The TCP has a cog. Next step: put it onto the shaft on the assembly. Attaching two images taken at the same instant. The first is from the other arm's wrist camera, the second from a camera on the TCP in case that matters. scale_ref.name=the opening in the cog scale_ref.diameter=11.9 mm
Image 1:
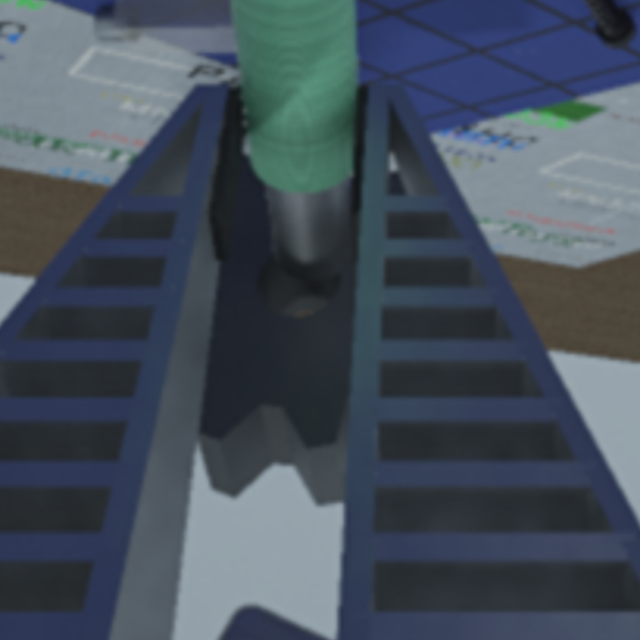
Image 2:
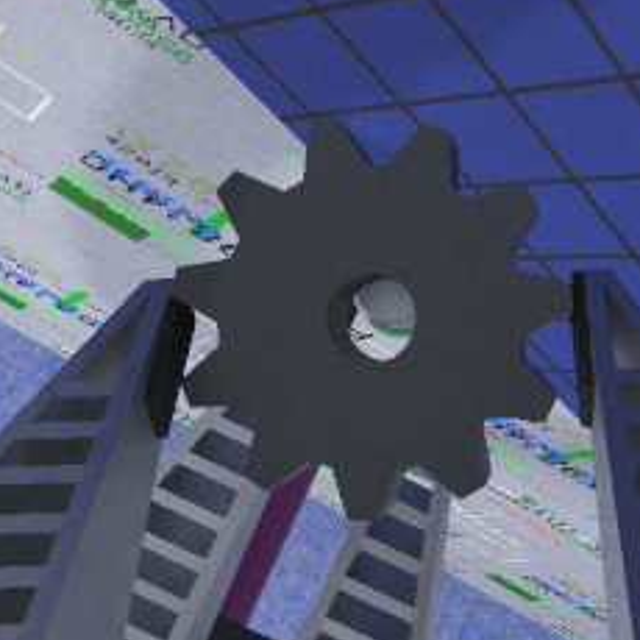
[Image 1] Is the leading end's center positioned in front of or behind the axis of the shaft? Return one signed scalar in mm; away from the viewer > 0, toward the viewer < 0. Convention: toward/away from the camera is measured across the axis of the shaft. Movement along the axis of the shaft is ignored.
-3.8
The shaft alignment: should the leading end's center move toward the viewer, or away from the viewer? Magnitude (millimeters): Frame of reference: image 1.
Away, 3.8 mm
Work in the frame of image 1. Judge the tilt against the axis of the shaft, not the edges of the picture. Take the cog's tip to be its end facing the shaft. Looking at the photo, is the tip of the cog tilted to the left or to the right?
To the left.
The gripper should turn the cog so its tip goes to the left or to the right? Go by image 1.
So the tip goes to the right.
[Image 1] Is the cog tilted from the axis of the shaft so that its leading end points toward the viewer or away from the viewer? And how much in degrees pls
Away, 1°
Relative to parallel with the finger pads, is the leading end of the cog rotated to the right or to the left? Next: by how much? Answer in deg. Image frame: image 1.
Left, 3°
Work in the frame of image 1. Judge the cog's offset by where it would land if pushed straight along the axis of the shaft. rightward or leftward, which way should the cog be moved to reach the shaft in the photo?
rightward
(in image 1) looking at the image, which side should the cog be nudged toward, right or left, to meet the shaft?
right
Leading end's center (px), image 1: (298, 281)
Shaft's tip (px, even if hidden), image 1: (313, 252)
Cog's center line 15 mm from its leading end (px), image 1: (307, 340)
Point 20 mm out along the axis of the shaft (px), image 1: (319, 329)
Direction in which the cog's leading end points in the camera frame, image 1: [-0.02, -0.68, -0.73]
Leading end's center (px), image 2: (387, 319)
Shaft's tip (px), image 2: (388, 289)
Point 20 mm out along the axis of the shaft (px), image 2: (373, 282)
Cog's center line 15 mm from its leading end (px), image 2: (372, 318)
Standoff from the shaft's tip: 1.2 mm
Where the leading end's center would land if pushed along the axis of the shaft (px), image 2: (388, 320)
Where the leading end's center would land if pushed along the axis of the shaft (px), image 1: (298, 276)
